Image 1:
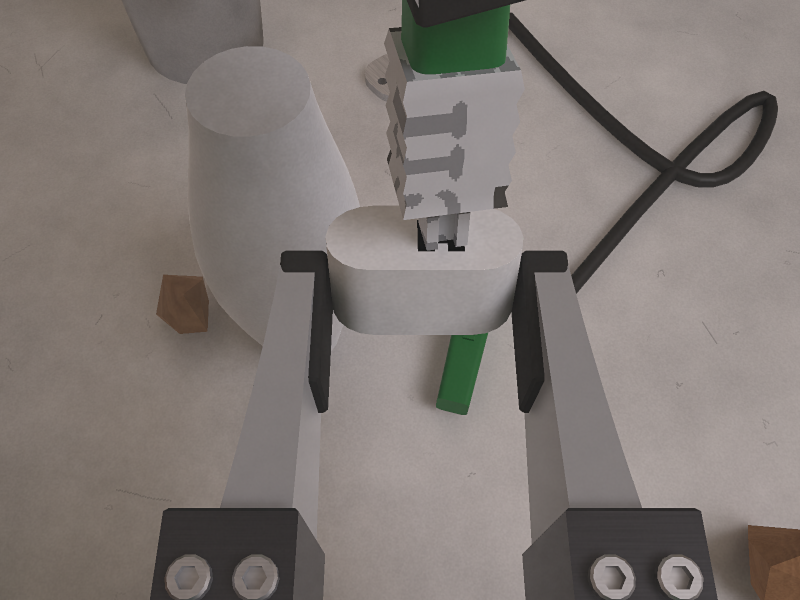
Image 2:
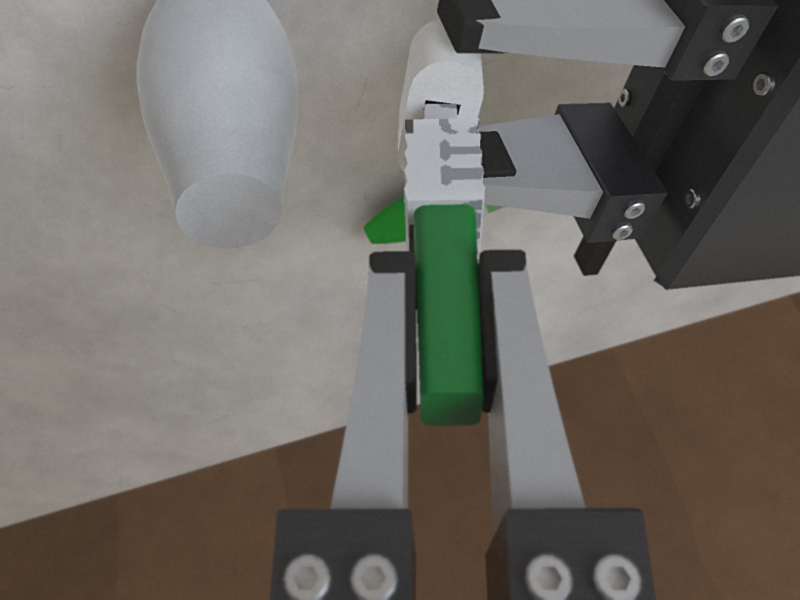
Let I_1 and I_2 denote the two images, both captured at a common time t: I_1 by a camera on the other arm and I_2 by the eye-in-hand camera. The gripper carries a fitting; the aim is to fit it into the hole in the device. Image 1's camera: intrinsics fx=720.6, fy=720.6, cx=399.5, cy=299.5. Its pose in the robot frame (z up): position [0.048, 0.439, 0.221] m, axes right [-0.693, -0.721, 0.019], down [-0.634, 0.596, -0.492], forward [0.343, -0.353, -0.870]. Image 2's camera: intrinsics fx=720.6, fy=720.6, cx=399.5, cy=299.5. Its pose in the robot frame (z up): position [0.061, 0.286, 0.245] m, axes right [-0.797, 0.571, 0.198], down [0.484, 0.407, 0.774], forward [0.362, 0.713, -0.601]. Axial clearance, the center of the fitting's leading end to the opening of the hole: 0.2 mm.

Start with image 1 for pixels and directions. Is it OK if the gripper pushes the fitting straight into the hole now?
No. Roll the fitting 10° clockwise, as seen from its rear end. Then push it straight in.
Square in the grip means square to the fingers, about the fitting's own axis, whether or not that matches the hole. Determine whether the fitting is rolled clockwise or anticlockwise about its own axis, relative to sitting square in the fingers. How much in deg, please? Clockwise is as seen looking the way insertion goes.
0°
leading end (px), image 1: (442, 234)
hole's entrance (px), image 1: (440, 235)
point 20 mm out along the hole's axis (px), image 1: (446, 133)
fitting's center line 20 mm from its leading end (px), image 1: (447, 133)
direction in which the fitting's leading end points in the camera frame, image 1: [0.01, 0.66, 0.75]
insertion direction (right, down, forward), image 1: [0.00, 0.67, 0.74]
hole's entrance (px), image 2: (439, 116)
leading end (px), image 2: (440, 116)
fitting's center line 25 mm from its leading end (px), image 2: (443, 197)
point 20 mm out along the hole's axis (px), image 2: (441, 179)
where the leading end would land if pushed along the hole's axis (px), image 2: (440, 115)
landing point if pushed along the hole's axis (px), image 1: (442, 235)
